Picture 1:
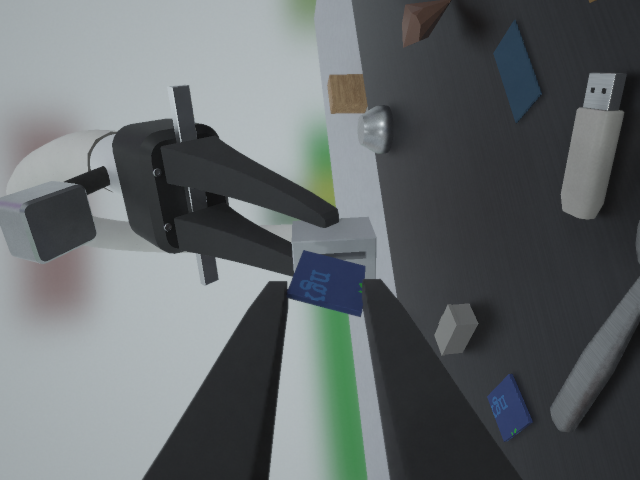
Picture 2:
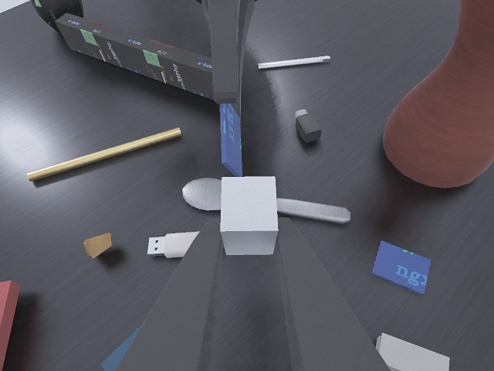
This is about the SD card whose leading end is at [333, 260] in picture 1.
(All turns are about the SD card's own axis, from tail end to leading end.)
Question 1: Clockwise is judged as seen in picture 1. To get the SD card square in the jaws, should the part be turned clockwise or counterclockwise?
Counterclockwise
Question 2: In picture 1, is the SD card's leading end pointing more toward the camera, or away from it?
Away
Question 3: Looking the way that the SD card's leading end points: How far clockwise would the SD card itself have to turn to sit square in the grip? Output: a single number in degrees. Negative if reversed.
-14
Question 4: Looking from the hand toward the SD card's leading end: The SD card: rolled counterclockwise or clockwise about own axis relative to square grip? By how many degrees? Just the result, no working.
14° clockwise
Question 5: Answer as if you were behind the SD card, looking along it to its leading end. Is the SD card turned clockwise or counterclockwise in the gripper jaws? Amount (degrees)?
14° clockwise
